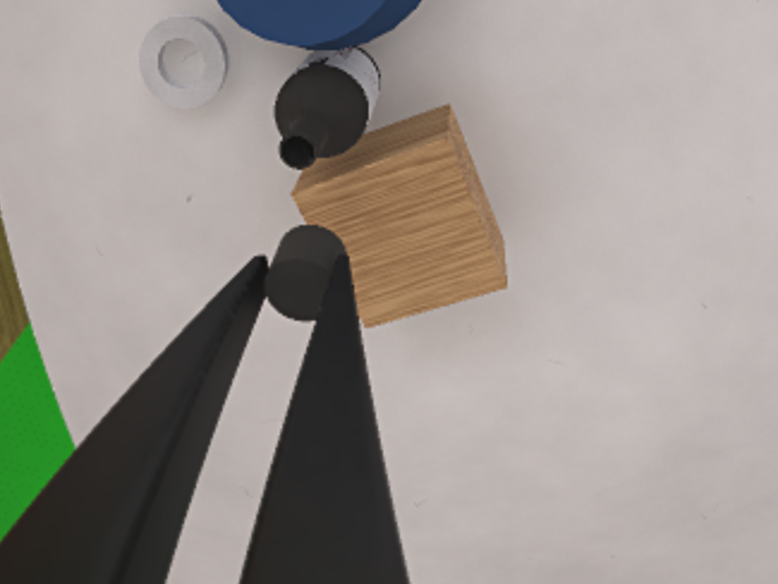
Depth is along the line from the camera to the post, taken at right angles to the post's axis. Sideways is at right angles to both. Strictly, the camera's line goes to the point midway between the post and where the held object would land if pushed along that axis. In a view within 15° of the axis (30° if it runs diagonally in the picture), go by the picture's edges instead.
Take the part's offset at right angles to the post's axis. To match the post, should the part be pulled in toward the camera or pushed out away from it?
Pulled in
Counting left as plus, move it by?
14 mm
